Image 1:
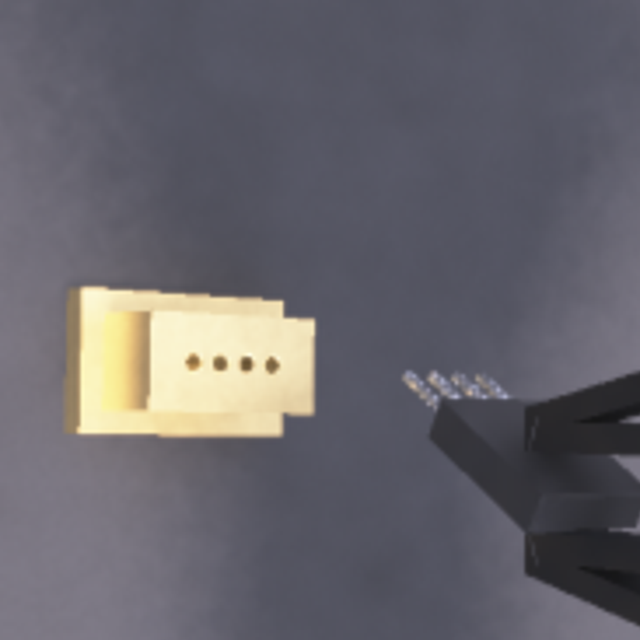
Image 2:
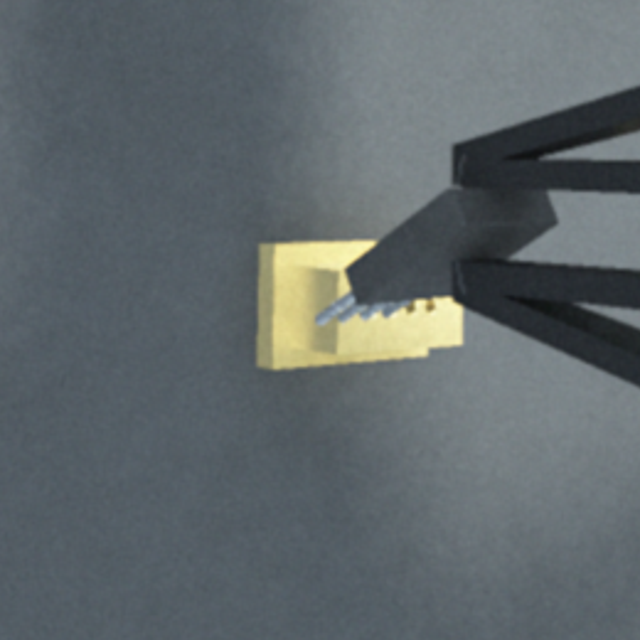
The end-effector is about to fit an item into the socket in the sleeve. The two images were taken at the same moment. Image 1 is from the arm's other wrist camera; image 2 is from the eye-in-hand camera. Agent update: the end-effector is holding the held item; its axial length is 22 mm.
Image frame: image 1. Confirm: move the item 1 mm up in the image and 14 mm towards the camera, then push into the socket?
Not yet. Swing the item's back end 29° up in the image and 3° away from the camera, pivoting on its tip. Then make that move, and guide it straight in.
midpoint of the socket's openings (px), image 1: [234, 363]
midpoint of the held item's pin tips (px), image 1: [444, 377]
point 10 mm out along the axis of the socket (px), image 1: [303, 362]
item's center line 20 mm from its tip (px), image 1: [578, 500]
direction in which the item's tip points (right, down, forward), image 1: [-0.58, -0.49, 0.65]
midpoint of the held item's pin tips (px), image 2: [352, 317]
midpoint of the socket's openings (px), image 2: [402, 308]
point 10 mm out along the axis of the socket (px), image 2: [469, 316]
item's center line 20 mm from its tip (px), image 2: [492, 215]
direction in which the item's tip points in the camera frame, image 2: [-0.64, 0.49, 0.60]
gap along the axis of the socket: 10 mm
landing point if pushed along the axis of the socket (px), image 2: [284, 308]
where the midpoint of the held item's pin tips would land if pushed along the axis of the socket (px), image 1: [372, 377]
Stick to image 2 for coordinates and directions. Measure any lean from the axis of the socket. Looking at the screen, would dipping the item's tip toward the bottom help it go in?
No
